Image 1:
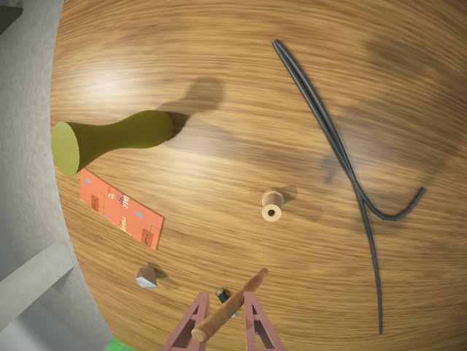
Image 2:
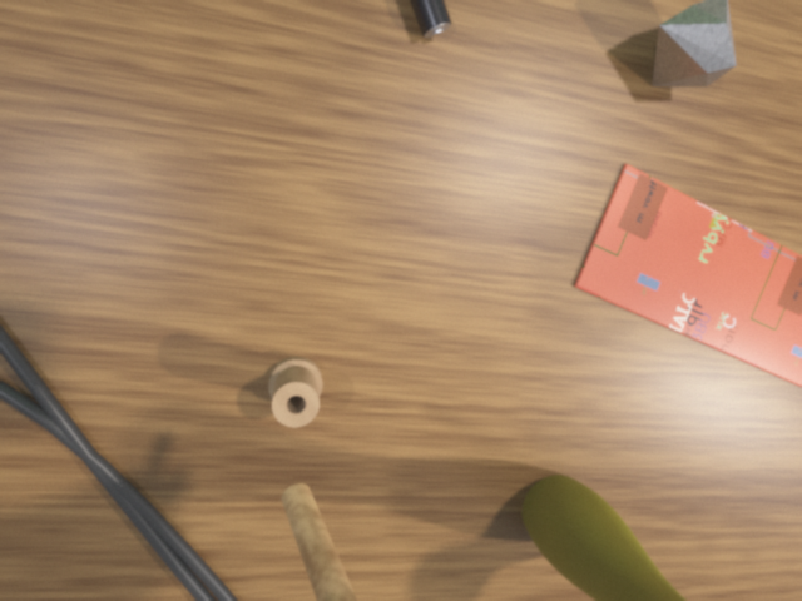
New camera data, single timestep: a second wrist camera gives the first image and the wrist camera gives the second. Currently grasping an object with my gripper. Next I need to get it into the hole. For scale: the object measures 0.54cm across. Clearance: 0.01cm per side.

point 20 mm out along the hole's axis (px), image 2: (296, 428)

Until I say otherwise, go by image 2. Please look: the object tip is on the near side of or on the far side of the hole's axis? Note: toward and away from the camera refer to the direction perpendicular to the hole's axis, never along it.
near side

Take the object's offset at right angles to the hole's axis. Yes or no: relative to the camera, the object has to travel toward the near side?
No
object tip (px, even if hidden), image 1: (264, 271)
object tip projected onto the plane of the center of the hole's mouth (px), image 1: (271, 216)
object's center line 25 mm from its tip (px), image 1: (242, 294)
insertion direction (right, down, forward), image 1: [0.22, -0.30, 0.93]
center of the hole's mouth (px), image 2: (295, 404)
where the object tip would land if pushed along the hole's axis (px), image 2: (294, 397)

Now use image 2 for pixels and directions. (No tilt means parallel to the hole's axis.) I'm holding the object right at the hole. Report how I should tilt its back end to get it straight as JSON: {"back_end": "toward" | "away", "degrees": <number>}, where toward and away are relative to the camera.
{"back_end": "toward", "degrees": 18}

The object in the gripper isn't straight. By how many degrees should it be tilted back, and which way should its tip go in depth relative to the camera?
18°, tip away from the camera
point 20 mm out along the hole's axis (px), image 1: (269, 227)
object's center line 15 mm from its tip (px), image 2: (320, 557)

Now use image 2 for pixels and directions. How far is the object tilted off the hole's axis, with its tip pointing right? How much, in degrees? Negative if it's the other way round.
-16
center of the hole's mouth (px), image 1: (271, 213)
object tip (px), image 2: (294, 492)
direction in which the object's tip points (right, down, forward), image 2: [-0.44, -0.40, 0.80]

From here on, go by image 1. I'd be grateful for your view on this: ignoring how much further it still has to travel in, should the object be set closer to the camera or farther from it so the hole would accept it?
closer
